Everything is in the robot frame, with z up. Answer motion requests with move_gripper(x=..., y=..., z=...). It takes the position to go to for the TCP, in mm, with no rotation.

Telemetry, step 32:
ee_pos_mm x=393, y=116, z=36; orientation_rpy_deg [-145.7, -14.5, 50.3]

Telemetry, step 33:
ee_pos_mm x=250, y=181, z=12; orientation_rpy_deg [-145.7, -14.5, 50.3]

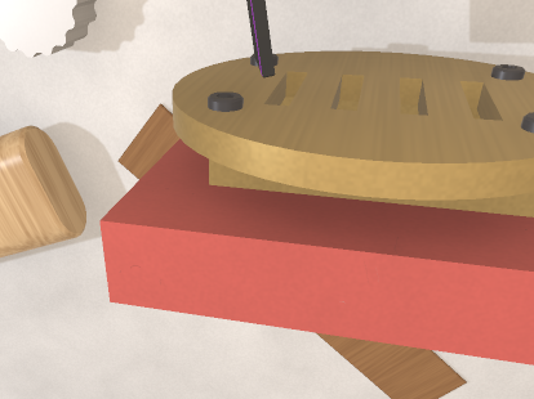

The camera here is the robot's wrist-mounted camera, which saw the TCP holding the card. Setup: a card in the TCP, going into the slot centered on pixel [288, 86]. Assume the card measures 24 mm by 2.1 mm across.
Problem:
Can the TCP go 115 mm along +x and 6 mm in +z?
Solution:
move_gripper(x=365, y=181, z=18)
